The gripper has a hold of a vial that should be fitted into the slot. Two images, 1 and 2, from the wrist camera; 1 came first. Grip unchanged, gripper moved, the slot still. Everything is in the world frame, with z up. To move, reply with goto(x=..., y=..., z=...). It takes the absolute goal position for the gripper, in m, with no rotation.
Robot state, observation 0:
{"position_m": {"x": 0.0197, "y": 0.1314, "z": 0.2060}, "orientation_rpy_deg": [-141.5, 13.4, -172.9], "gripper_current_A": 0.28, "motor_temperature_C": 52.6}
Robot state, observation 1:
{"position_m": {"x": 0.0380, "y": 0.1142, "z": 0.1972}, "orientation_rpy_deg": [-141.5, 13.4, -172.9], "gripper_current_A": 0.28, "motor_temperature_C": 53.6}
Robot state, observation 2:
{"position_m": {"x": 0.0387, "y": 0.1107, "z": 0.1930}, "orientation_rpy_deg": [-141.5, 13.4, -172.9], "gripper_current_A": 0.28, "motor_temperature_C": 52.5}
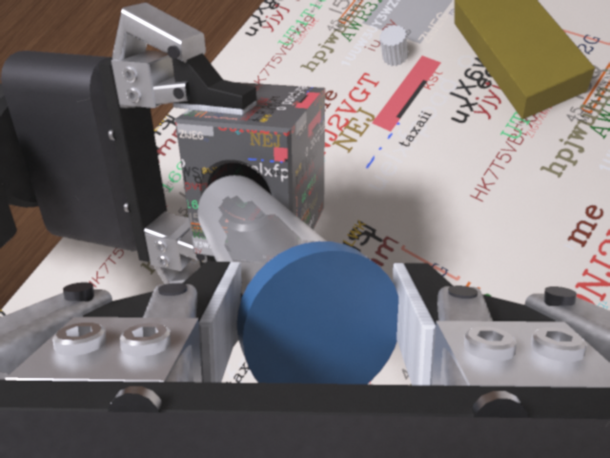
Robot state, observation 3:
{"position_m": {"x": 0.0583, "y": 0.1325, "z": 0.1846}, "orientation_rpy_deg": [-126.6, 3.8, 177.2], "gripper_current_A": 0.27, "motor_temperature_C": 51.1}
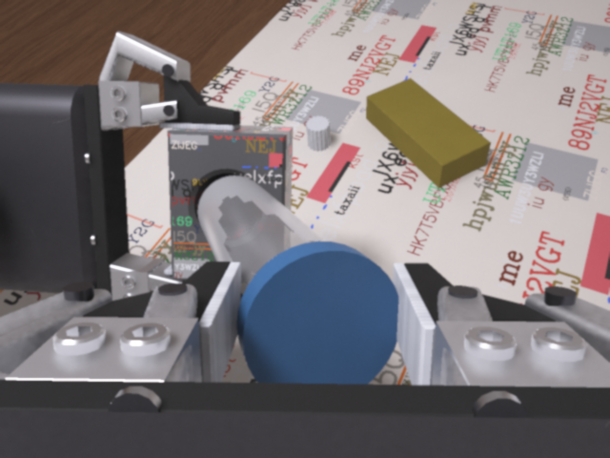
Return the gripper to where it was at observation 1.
goto(x=0.0380, y=0.1142, z=0.1972)
